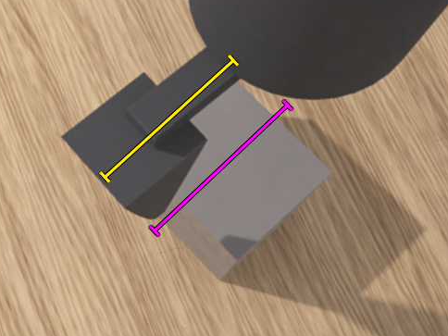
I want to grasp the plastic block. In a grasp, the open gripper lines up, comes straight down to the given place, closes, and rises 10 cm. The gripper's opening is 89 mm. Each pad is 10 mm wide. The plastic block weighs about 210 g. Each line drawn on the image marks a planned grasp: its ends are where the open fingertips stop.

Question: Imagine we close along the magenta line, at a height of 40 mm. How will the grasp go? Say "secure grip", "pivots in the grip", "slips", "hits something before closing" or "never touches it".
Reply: secure grip
